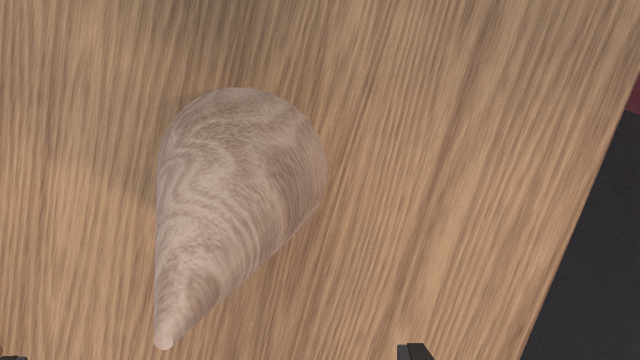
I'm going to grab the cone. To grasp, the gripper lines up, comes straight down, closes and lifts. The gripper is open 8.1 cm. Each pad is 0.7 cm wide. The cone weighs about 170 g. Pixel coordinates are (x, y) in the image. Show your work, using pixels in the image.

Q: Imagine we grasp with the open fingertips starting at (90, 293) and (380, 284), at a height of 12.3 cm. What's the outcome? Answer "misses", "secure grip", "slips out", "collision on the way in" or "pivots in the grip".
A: Way in: clear.
The fingers overlap it by 2.3 cm from their tips.
Width at the pads: 1.8 cm
Once gripped, the pads press on it about 15° from head-on.
Weight: about 170 g
Center of mass: (230, 197), 0.1 cm horizontally from the middle of where it's gripped
The pads can hold that.
Answer: secure grip
